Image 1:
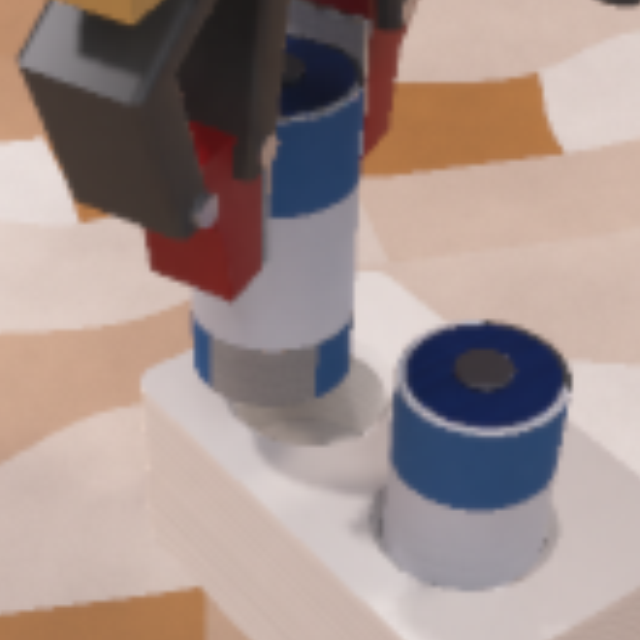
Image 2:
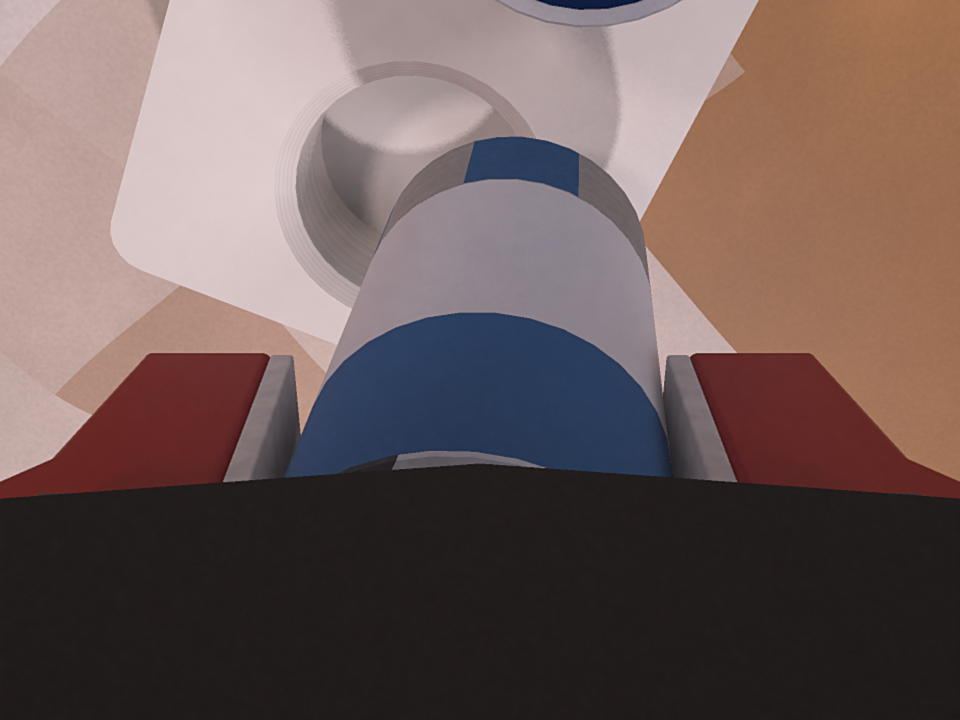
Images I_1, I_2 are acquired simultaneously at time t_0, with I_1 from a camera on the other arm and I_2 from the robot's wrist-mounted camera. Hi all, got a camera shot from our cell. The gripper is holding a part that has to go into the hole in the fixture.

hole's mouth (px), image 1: (309, 386)
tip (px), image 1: (272, 359)
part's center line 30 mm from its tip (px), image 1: (273, 198)
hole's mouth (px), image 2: (412, 201)
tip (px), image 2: (513, 261)
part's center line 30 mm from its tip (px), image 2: (490, 436)
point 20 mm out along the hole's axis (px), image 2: (393, 277)
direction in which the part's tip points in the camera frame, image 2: [0.09, -0.52, 0.85]
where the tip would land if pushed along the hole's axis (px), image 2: (514, 212)
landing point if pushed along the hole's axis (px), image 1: (271, 421)
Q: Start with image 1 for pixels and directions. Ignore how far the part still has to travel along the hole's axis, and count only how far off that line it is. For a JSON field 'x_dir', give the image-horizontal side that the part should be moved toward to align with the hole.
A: right
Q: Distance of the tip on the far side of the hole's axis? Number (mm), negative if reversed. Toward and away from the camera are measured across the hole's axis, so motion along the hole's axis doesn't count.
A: -9
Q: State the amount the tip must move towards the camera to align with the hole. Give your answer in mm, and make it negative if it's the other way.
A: -9
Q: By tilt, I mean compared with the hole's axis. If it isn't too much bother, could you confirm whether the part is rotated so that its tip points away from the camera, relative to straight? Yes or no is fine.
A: No
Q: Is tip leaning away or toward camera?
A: toward
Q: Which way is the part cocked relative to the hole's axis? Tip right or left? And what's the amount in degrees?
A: 0°
